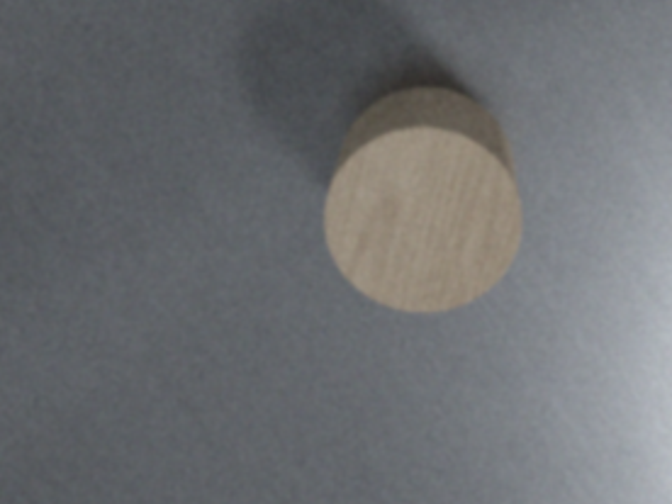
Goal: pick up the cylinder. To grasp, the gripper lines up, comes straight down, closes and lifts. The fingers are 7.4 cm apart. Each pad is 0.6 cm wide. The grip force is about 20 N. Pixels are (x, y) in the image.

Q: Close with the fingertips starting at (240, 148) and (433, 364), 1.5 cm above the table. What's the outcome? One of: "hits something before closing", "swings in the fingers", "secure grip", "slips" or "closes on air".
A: slips
